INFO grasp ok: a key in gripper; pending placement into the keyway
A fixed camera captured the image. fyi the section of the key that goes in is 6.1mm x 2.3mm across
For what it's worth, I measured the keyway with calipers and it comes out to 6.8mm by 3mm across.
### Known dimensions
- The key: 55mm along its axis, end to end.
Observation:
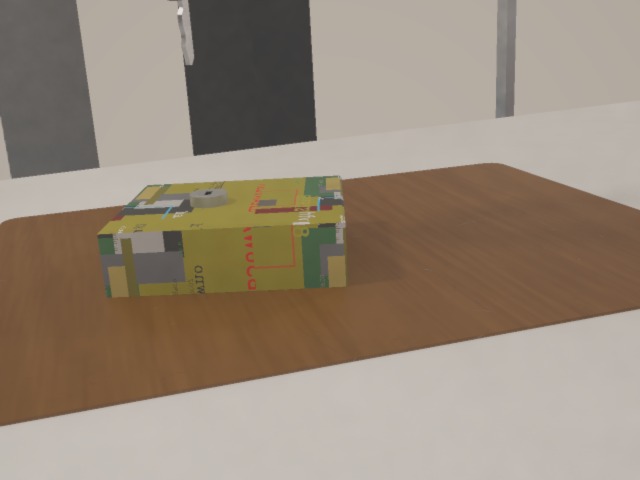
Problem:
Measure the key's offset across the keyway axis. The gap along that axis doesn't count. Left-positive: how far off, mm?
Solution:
3 mm

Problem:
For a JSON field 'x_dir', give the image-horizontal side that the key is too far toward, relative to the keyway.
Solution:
left

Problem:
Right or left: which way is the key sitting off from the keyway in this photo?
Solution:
left
